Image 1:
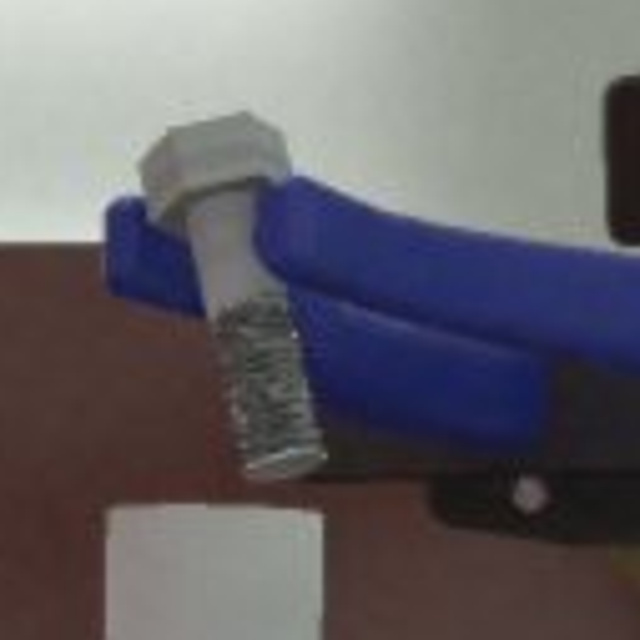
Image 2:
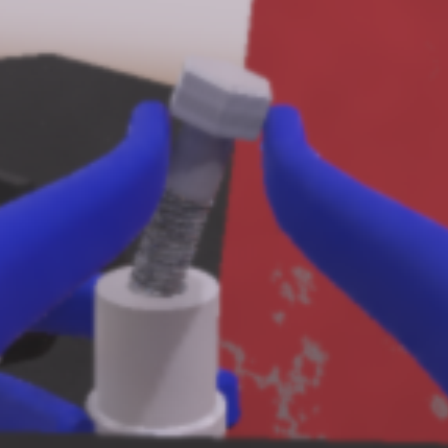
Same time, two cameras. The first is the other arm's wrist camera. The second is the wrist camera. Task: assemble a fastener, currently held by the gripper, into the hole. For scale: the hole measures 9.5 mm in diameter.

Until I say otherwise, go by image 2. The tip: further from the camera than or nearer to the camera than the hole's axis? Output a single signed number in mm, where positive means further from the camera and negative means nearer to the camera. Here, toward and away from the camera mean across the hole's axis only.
-12.3

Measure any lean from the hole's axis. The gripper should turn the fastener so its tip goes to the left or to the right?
So the tip goes to the right.

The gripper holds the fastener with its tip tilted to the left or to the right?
The tip is tilted to the left.
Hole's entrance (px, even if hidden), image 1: x=215, y=513
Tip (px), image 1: x=286, y=467
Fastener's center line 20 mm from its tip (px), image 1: x=238, y=269
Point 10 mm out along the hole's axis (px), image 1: x=218, y=400
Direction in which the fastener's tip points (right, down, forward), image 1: [0.22, 0.96, -0.16]
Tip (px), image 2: x=154, y=284
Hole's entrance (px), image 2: x=157, y=286
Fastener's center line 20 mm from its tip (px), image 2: x=198, y=160
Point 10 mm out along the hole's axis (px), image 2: x=158, y=224
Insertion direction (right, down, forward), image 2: [-0.02, 0.97, 0.25]
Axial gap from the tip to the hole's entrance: 5.1 mm
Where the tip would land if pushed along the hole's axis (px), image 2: x=153, y=317
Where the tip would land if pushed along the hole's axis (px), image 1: x=284, y=523
